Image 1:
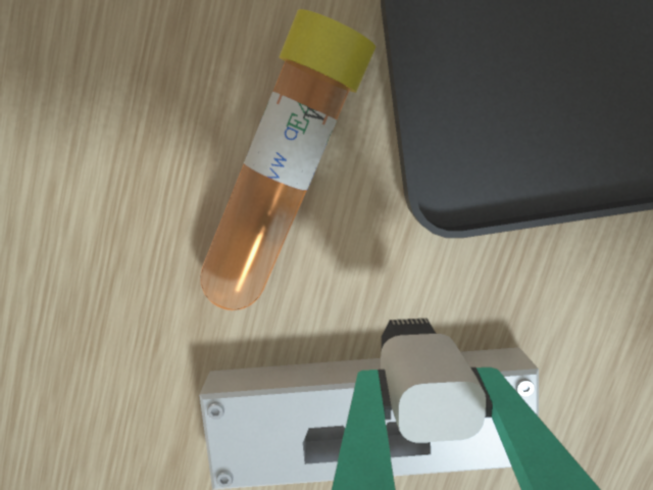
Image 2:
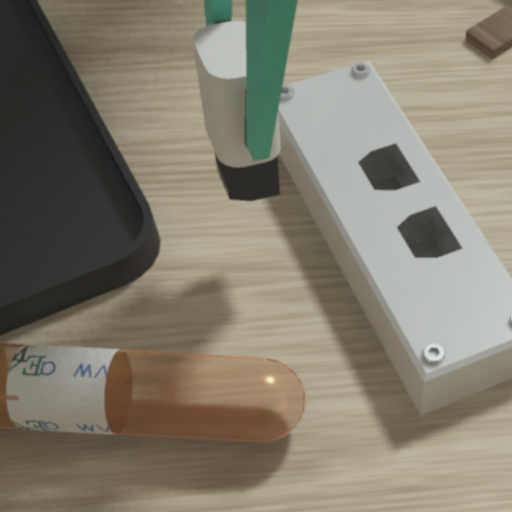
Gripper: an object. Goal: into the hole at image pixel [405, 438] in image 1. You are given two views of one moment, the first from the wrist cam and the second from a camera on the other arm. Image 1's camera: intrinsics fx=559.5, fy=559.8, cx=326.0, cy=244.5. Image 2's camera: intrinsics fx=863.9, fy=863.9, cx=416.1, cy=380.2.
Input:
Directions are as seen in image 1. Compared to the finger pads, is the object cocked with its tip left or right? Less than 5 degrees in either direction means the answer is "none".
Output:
none

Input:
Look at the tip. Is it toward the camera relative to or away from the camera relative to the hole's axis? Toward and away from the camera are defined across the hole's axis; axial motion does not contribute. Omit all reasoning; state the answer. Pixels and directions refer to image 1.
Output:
toward

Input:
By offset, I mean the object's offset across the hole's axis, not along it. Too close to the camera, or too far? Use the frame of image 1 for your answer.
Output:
Too close.

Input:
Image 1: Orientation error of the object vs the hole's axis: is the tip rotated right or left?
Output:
left

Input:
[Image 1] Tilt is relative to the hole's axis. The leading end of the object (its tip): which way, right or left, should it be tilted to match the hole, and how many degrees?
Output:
Right, 2°

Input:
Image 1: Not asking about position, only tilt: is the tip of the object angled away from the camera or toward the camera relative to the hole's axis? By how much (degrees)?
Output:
toward, 5 degrees

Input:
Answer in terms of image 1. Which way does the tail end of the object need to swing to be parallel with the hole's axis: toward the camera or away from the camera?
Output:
toward

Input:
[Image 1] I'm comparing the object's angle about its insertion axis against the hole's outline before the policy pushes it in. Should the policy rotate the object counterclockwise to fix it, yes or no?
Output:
Yes.

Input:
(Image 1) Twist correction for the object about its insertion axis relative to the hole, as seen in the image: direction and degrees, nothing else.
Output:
counterclockwise 3°
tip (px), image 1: (407, 338)
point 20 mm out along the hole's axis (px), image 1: (414, 473)
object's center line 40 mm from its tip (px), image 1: (440, 408)
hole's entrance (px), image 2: (387, 169)
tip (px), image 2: (247, 180)
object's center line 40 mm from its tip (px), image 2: (233, 54)
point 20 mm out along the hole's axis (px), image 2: (387, 118)
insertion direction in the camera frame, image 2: [-0.04, 0.50, 0.87]
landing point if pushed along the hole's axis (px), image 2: (252, 210)
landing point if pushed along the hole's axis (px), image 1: (402, 324)

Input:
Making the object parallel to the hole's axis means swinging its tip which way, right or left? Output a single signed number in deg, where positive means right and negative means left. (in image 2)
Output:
+3

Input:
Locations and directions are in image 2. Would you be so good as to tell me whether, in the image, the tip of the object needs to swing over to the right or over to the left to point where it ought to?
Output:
It needs to swing 3° over to the right.

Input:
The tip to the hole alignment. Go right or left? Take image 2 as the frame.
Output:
right

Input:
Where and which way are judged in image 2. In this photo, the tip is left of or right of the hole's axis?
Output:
left
